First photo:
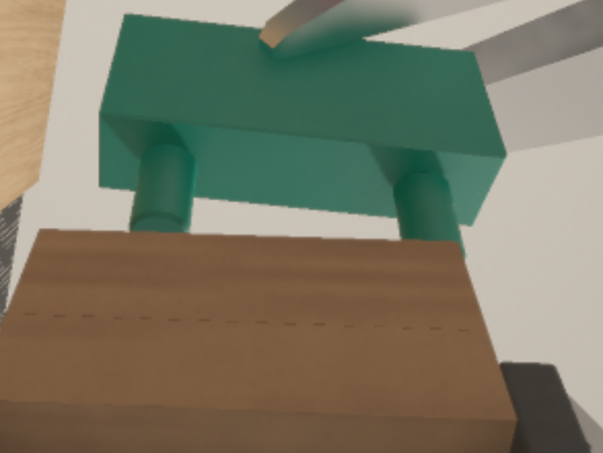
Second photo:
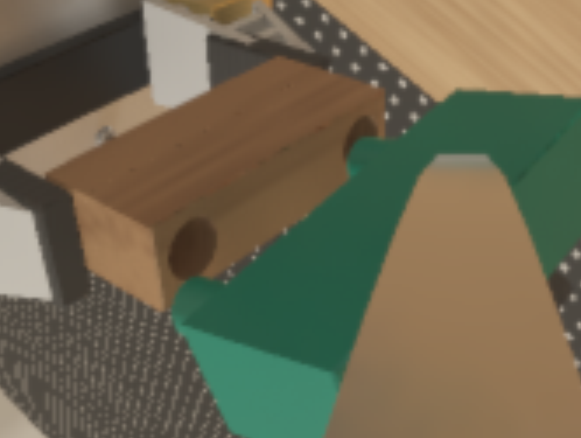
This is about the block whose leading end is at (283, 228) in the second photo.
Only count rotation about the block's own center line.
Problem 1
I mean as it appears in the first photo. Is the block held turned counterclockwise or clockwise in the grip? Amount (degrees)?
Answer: Clockwise, 6.4°
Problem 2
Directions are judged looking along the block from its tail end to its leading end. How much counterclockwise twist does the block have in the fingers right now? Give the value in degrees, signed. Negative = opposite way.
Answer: +6.4
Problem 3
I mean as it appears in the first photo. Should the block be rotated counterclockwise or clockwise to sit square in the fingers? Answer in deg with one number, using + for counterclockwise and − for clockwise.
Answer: +6.4
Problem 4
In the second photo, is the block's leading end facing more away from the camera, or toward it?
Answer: Away
